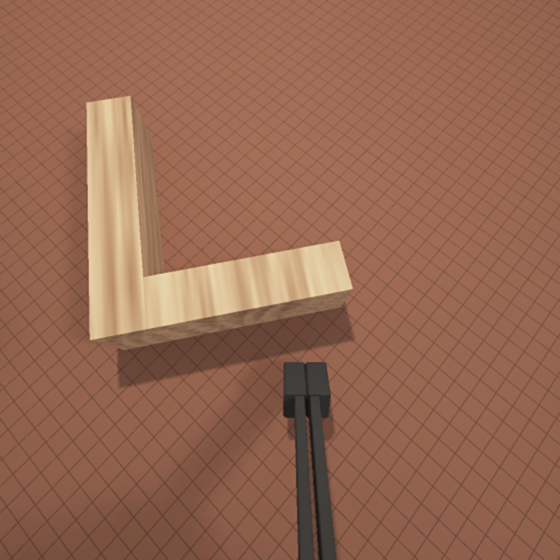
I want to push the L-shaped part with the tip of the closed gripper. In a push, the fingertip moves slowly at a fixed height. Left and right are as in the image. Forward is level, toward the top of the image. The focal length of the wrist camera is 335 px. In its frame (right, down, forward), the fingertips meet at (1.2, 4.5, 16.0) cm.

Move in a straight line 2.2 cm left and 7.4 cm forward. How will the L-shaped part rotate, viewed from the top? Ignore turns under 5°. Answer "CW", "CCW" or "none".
CCW

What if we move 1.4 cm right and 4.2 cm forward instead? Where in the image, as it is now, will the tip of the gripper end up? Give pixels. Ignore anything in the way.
(329, 289)
